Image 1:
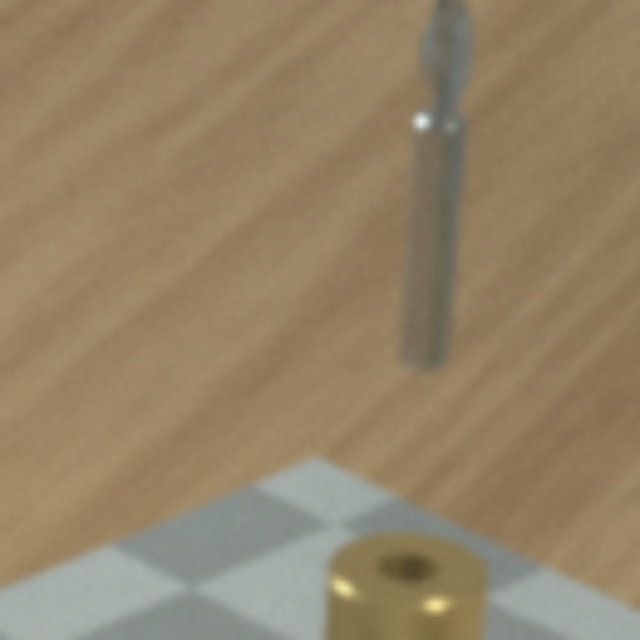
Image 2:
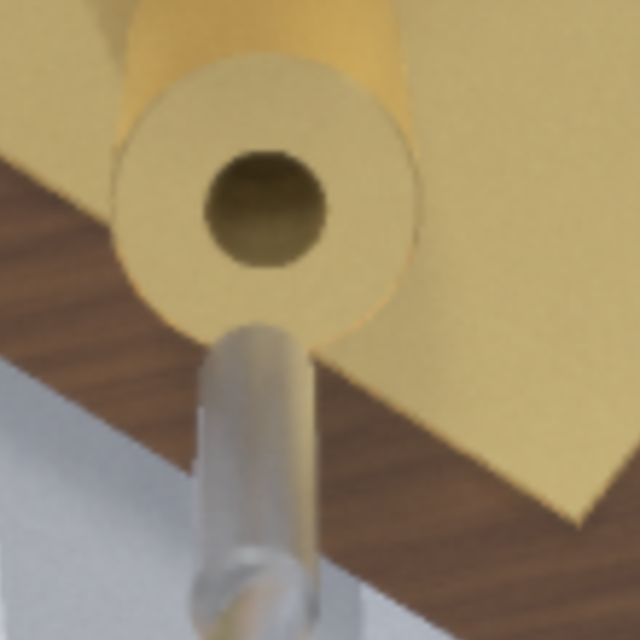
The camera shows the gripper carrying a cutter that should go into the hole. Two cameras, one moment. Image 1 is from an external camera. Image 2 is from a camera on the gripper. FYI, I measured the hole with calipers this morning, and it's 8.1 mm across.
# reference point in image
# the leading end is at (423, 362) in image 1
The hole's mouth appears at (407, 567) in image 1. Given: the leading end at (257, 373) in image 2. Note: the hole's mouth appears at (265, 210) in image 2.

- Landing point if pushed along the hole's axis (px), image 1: (409, 565)
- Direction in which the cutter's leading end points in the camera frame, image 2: [0.00, -0.50, 0.87]
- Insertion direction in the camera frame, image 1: [-0.02, 0.83, 0.56]
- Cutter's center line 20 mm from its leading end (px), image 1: (434, 211)
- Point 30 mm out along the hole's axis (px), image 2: (266, 379)

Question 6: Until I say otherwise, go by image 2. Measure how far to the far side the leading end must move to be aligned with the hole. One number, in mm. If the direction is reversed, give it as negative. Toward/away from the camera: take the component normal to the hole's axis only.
0
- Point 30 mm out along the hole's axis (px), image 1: (422, 352)
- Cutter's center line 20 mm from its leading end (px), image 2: (255, 511)
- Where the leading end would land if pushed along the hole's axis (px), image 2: (257, 213)

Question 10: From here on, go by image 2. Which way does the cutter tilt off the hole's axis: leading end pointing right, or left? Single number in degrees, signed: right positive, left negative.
+0.3

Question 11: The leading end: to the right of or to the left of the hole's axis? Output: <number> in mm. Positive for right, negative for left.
-1

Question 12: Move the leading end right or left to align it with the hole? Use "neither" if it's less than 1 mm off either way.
neither
